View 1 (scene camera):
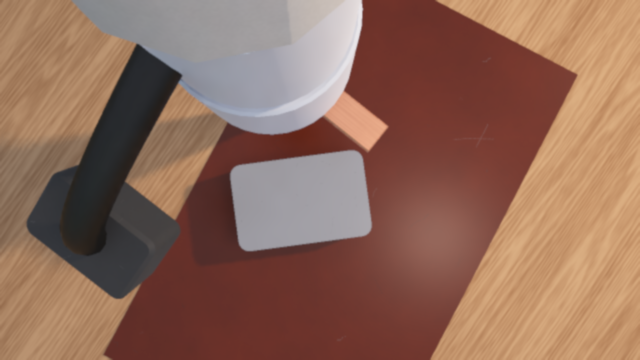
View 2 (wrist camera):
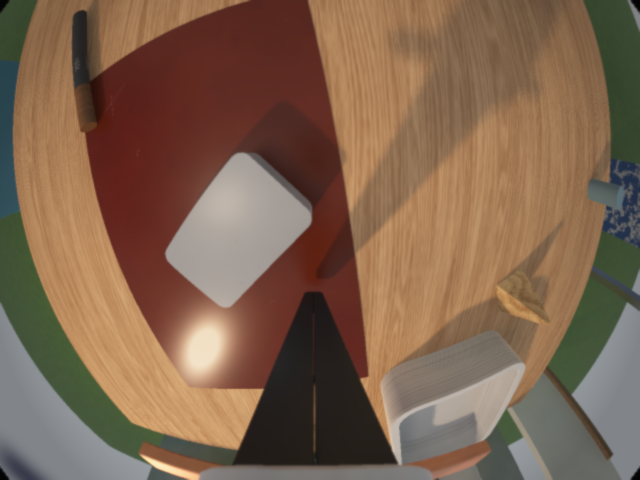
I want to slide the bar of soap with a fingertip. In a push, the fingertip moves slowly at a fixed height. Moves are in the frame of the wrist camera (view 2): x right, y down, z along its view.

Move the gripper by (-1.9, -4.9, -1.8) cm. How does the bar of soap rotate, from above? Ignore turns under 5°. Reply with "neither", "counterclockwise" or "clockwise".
counterclockwise

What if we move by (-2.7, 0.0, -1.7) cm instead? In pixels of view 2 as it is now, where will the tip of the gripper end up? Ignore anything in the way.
(270, 298)

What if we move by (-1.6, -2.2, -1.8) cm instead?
(286, 265)

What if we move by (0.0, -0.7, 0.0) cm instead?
(313, 283)

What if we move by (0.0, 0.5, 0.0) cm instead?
(313, 300)
